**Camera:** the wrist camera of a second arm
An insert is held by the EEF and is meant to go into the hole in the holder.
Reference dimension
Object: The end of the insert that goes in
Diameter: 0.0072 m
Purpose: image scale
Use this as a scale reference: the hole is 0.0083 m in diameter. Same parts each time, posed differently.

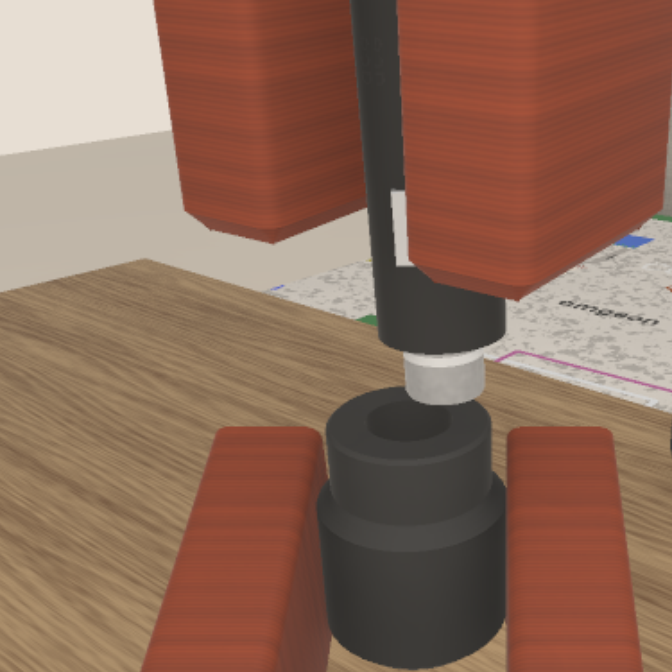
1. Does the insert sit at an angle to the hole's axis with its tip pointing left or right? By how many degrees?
Right, 1.5 degrees
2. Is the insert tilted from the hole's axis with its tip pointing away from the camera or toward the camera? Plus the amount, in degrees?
Toward, 3.2 degrees
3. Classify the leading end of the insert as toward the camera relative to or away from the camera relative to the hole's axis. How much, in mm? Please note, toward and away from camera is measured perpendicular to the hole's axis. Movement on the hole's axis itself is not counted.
Toward, 1 mm

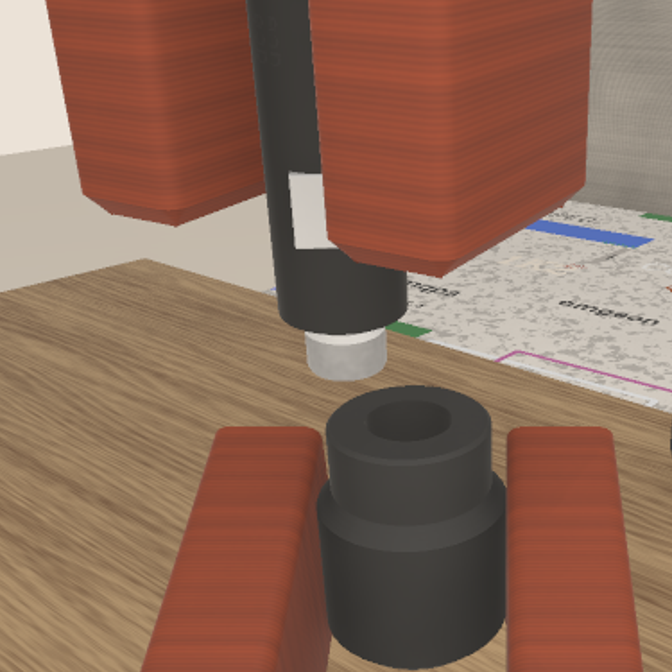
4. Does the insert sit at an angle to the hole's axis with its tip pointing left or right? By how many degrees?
Left, 0.4 degrees
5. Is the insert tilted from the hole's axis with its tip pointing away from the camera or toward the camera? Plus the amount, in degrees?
Away, 2.9 degrees
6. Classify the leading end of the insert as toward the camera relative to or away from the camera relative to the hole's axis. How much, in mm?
Away, 1 mm

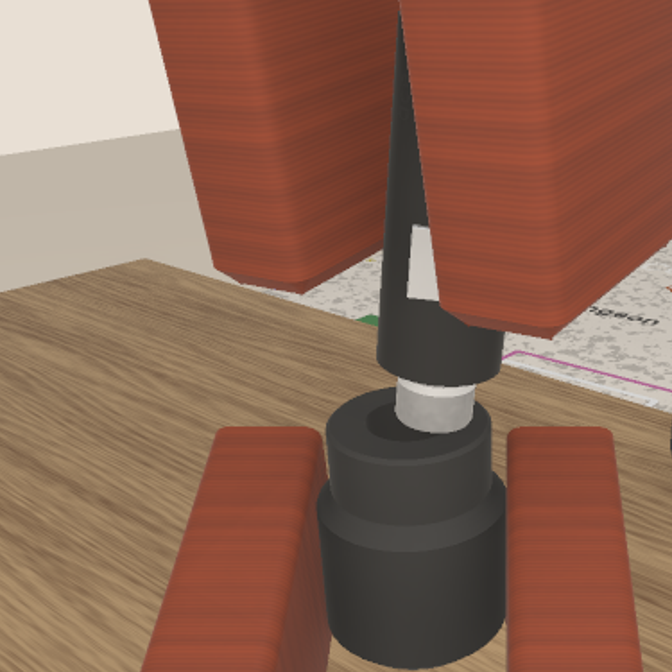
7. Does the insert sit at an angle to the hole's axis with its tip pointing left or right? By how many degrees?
Left, 6.5 degrees
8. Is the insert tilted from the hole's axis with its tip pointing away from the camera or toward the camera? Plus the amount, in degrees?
Toward, 1.4 degrees
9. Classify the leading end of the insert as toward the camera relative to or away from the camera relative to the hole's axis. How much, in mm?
0 mm

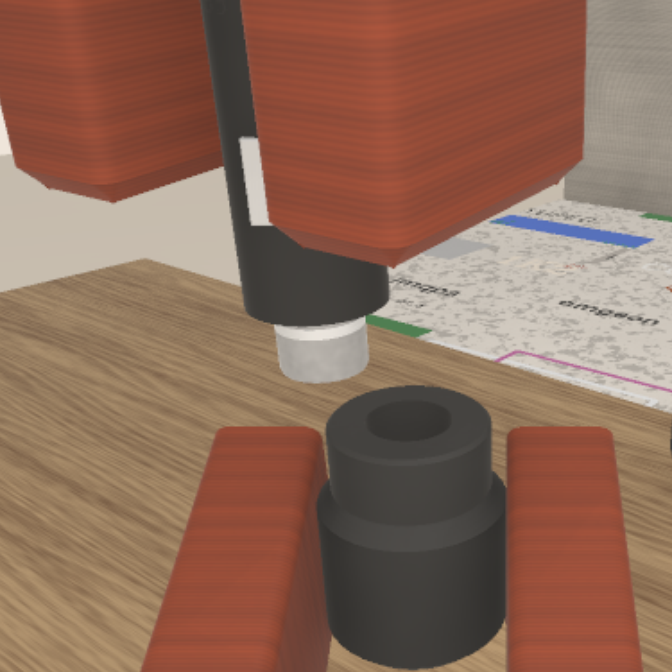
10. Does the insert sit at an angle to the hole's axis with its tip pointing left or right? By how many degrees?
Right, 1.3 degrees
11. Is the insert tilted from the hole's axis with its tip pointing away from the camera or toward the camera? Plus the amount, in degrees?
Toward, 1.2 degrees
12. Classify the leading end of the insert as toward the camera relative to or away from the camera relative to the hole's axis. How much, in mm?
Toward, 8 mm

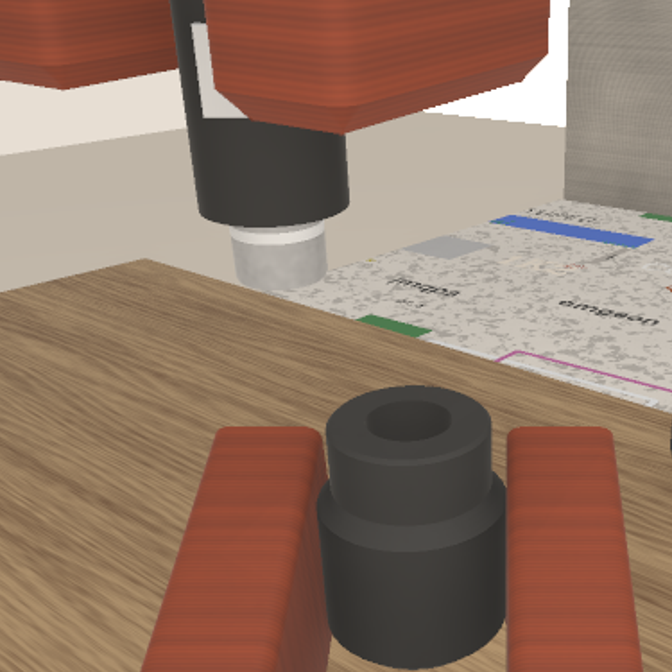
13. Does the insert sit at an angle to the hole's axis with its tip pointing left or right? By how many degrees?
0.0 degrees
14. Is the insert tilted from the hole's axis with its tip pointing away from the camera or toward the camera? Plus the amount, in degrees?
0.0 degrees
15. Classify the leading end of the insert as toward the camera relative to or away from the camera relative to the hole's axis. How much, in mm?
Toward, 7 mm

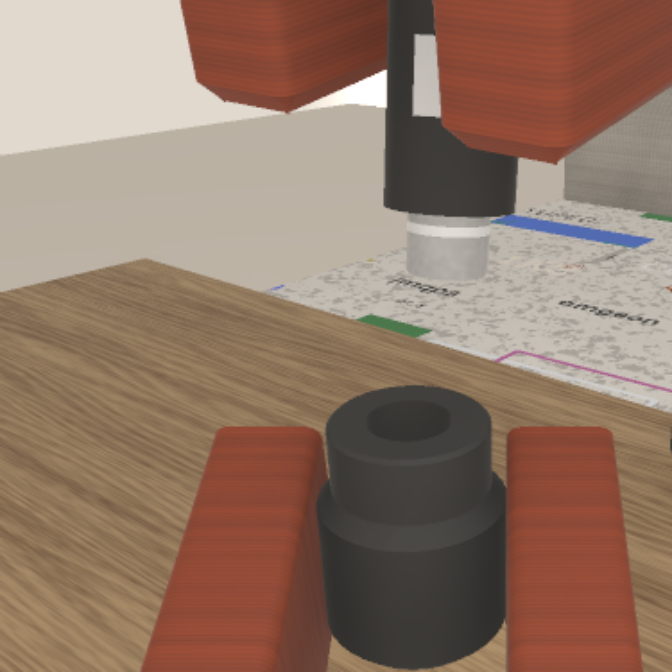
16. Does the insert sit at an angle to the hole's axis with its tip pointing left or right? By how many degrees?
Left, 4.0 degrees
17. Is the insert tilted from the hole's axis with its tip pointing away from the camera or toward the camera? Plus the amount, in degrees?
Toward, 9.8 degrees
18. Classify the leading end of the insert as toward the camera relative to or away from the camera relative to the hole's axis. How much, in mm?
Away, 1 mm

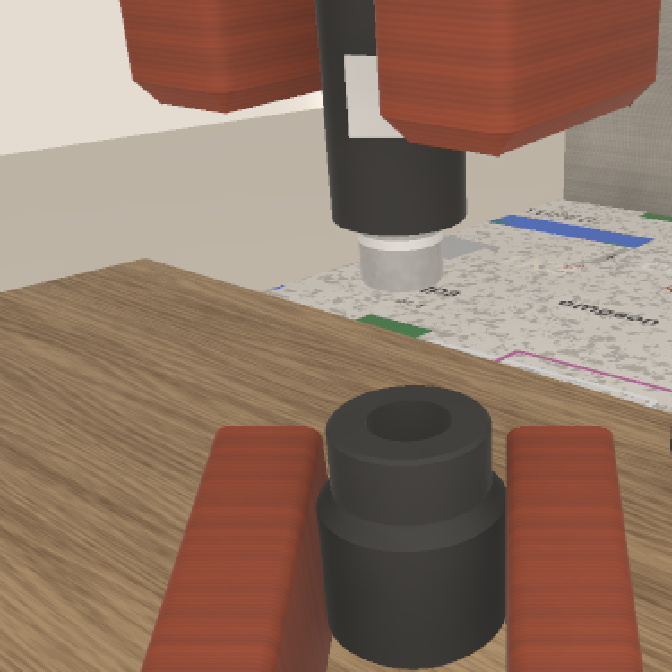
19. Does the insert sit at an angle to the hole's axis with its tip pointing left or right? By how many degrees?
0.0 degrees
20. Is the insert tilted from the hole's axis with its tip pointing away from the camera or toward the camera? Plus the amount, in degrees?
0.0 degrees
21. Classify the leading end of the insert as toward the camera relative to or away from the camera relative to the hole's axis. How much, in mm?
0 mm

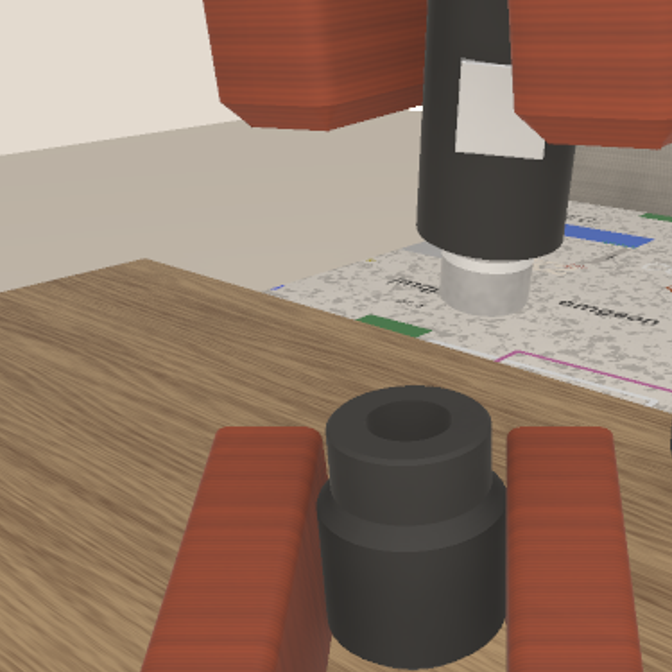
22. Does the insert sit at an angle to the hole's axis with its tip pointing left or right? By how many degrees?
Left, 5.0 degrees
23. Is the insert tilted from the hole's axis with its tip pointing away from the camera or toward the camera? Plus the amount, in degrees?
Away, 4.4 degrees
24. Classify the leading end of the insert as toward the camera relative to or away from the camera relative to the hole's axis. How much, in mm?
Toward, 9 mm
